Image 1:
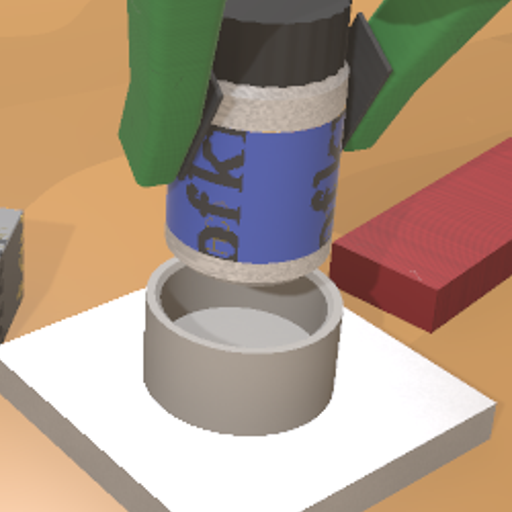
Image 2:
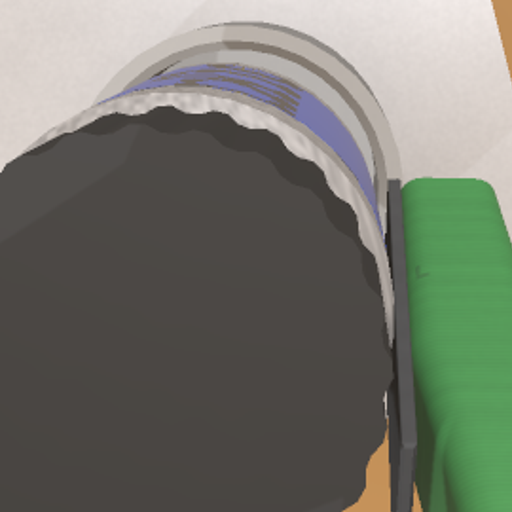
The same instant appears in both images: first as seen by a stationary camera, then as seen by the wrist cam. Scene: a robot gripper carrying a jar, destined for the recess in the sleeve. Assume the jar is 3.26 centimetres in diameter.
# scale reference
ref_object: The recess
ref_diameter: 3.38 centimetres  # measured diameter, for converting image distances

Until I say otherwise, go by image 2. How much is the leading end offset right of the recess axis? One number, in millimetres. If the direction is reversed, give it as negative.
-0.3
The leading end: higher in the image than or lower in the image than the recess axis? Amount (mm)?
0.0 mm
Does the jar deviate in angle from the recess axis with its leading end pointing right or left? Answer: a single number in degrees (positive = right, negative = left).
0
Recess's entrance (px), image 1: x=244, y=296
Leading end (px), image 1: x=246, y=247
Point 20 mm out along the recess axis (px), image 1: x=251, y=209
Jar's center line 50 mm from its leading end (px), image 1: x=264, y=11
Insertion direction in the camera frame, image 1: [-0.03, 0.91, 0.42]
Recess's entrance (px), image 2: x=234, y=193
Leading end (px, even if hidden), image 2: x=223, y=212
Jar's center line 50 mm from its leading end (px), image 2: x=151, y=355
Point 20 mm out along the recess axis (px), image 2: x=219, y=227
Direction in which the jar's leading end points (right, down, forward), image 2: [0.02, -0.03, 1.00]
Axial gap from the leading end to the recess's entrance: 11.5 mm
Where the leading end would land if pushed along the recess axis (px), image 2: x=232, y=194
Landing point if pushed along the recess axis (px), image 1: x=242, y=296
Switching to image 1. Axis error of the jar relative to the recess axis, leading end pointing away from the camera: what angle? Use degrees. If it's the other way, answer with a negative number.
0
